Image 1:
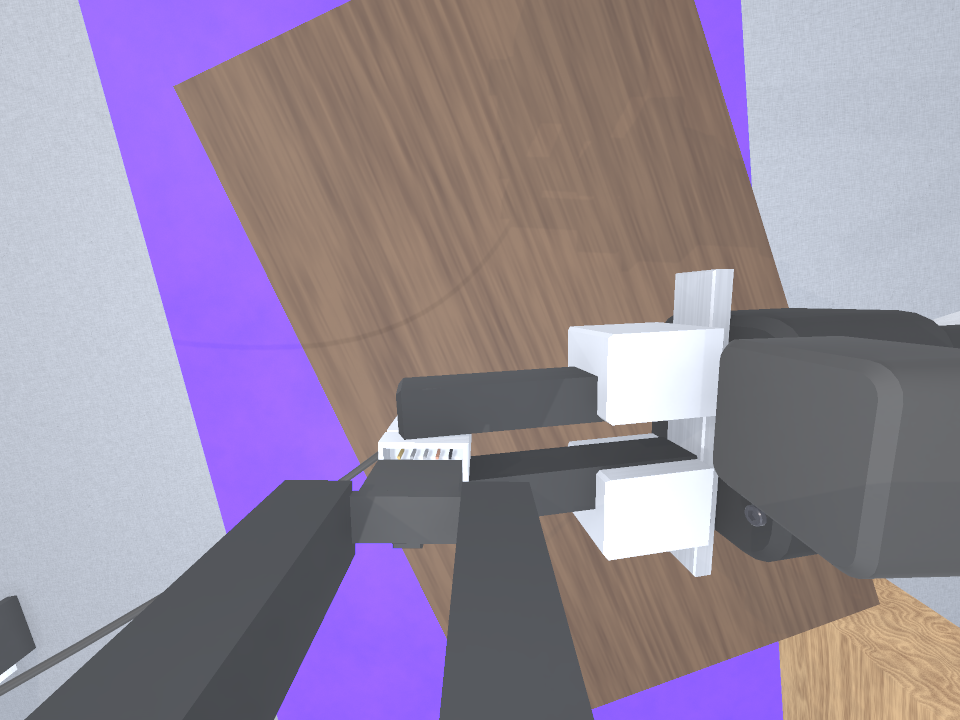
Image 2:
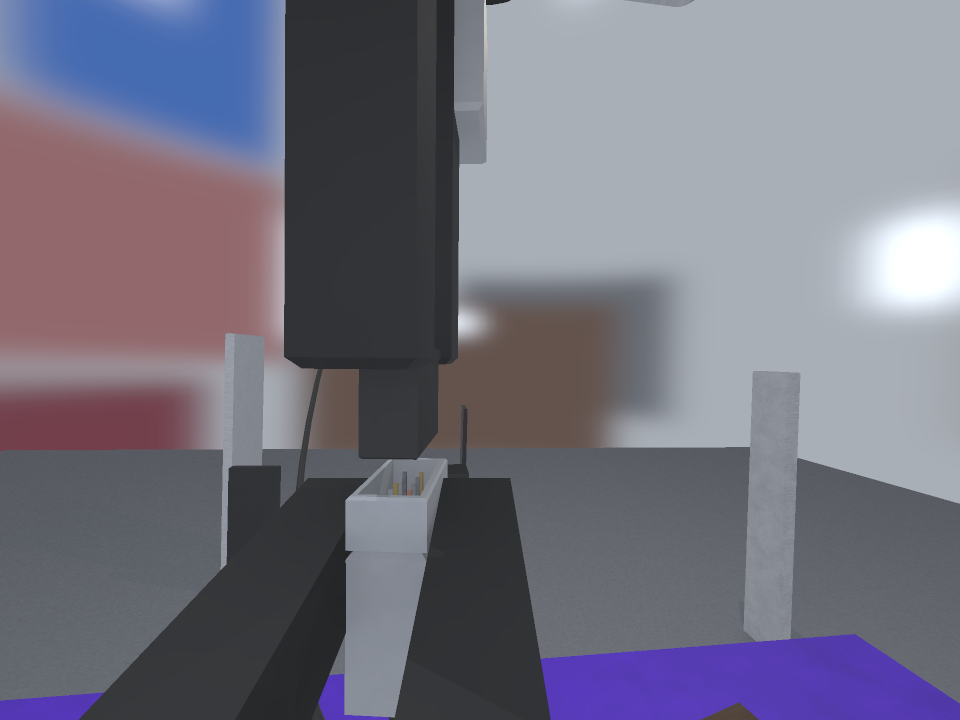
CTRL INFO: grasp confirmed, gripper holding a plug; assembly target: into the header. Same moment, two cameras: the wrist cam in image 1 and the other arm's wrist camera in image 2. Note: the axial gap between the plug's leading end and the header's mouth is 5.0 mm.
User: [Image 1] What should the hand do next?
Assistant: It's lined up and straight, so guide it straight in.
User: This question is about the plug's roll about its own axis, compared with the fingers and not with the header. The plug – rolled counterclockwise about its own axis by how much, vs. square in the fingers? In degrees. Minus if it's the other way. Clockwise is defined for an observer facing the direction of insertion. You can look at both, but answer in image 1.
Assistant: 0
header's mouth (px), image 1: x=423, y=466
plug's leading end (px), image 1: x=420, y=477
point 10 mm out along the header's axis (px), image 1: x=416, y=488
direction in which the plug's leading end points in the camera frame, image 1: [0.00, -0.16, 0.99]
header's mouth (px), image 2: x=404, y=474
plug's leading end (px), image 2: x=403, y=444
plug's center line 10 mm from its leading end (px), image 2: x=404, y=384
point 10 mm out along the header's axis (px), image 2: x=405, y=414
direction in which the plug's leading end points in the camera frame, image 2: [-0.01, 1.00, 0.01]
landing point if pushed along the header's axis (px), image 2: x=403, y=474
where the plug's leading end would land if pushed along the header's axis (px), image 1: x=424, y=467
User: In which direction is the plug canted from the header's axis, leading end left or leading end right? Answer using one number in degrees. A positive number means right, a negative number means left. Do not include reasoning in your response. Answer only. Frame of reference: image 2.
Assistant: 0
